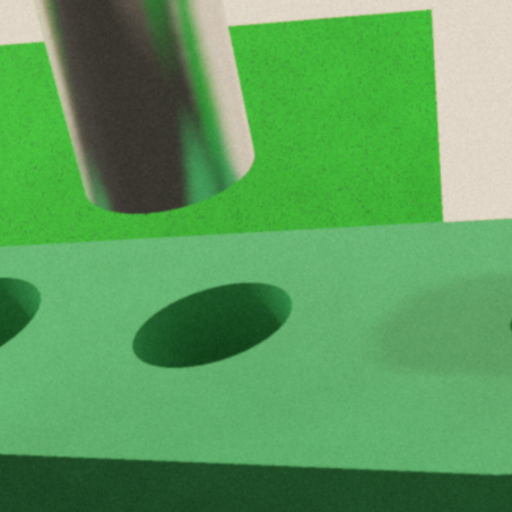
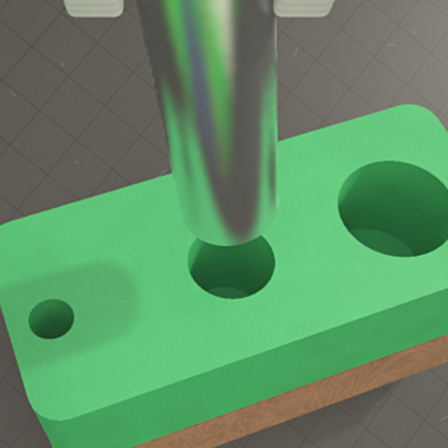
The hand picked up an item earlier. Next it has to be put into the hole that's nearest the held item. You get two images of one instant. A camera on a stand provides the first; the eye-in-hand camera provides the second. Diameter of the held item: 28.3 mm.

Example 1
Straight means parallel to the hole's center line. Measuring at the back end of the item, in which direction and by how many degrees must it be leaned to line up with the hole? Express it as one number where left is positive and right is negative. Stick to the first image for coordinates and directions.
+4°
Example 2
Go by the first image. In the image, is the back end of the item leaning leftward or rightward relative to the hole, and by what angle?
Rightward, 4°
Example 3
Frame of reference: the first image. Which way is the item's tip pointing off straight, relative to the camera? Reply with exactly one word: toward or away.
away
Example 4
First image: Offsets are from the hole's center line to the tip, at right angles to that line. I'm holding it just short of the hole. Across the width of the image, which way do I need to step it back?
To the left.
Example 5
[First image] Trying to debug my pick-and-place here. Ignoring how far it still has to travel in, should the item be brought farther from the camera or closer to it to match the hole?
Farther
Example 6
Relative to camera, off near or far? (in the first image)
Near
